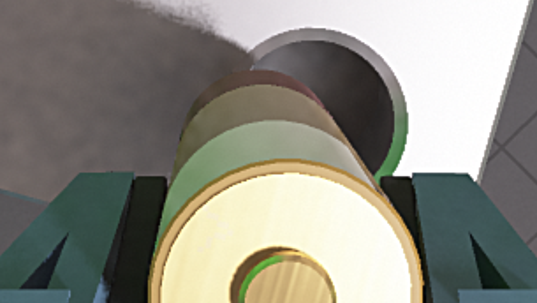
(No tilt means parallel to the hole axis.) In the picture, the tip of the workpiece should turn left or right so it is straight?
right
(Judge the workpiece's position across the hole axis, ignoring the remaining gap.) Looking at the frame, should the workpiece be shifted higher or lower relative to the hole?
Higher
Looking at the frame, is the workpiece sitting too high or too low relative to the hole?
Too low
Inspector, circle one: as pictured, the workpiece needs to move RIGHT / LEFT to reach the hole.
Right
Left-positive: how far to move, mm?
-5.1 mm
